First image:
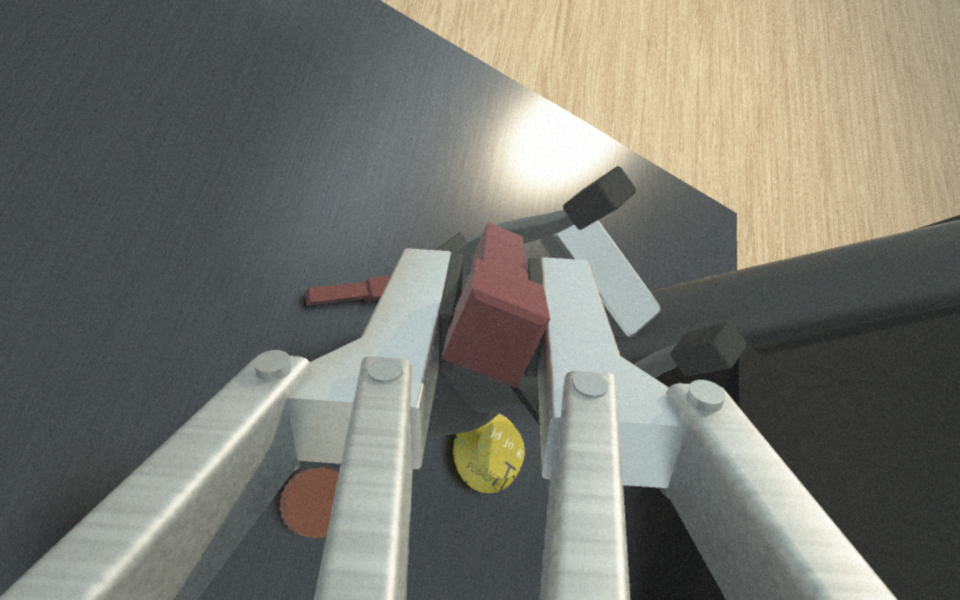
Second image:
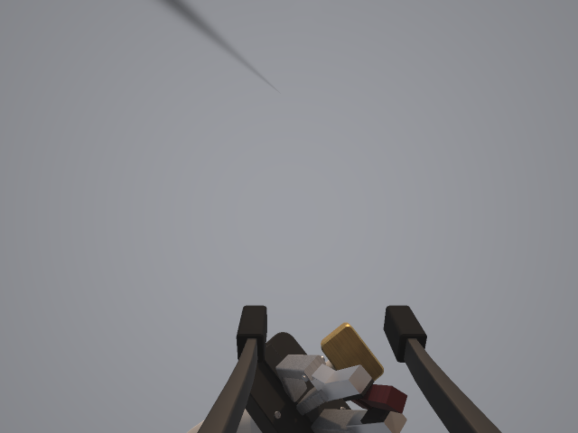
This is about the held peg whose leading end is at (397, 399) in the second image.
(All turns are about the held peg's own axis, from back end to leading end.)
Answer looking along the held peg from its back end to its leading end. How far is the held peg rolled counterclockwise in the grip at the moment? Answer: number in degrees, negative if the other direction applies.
-19.4
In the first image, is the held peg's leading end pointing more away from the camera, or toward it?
away
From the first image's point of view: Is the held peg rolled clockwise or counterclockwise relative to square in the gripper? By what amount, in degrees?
19.4° clockwise
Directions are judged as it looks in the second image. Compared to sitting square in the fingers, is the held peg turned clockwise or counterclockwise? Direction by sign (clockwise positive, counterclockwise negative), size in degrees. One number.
-19.4
